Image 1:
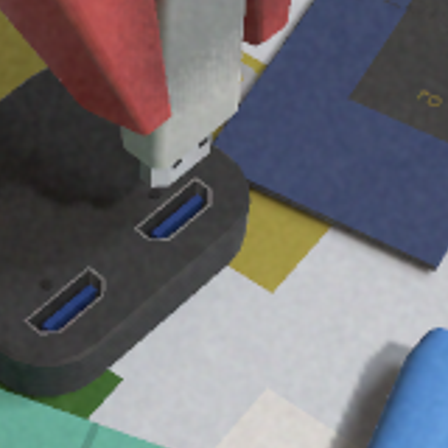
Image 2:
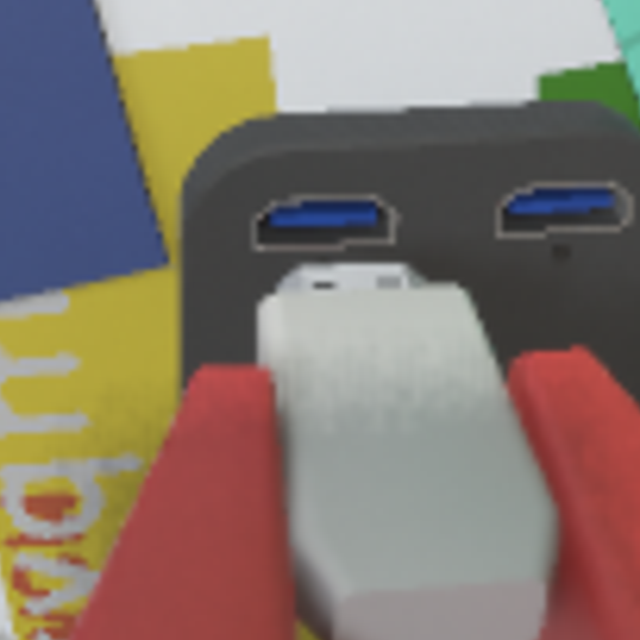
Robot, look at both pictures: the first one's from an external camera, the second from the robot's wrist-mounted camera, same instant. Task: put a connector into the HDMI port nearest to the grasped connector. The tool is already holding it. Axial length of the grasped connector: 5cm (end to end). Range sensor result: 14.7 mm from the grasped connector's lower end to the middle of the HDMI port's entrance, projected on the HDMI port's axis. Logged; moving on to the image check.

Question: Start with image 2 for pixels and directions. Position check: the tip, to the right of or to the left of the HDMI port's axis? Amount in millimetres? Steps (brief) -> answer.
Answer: Tip at [350, 283], HDMI port at [325, 222]
Gap along the axis ≈ 14.7 mm
Pushed straight in, it lands at [332, 222]
Its miss has a component of 6.7 px to the right
Scale that way ≈ 9.47 px/mm
Offset = 6.7 / 9.47 = 0.7 mm
Answer: right, 0.7 mm

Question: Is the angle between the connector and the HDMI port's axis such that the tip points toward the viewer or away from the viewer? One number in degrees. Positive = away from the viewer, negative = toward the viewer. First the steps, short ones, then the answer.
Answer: Tip at [350, 283]
30 mm back along its center line: [397, 461]
If it were straight, that would be at [397, 447]
The difference has a component of 13.9 px away from the viewer
At about 10.05 px/mm, that's 13.9 / 10.05 = 1.4 mm
Its rear end leans asin(1.4 / 30) = 3° that way, so its tip points toward the viewer
Answer: -3

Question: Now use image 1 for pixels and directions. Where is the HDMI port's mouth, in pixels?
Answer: [177, 212]

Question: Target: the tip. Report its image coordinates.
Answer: [179, 162]

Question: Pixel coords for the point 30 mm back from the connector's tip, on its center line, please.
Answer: [183, 37]

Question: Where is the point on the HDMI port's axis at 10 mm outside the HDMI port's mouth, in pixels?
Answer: [181, 177]

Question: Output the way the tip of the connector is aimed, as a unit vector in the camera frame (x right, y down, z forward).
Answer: [0.08, 0.60, 0.79]

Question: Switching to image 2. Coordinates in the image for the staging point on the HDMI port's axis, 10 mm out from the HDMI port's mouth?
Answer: [336, 262]

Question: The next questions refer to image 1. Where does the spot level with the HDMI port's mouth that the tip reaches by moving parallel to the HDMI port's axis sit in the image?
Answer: [174, 215]
